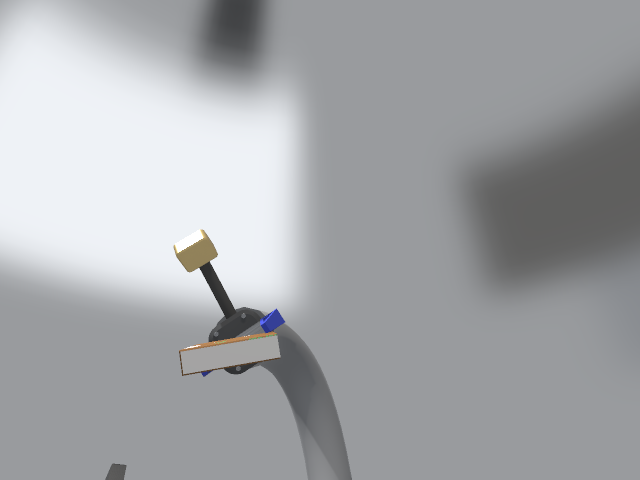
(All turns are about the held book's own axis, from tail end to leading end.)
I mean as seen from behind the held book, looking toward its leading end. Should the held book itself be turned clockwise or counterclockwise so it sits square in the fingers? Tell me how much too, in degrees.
clockwise, 24°
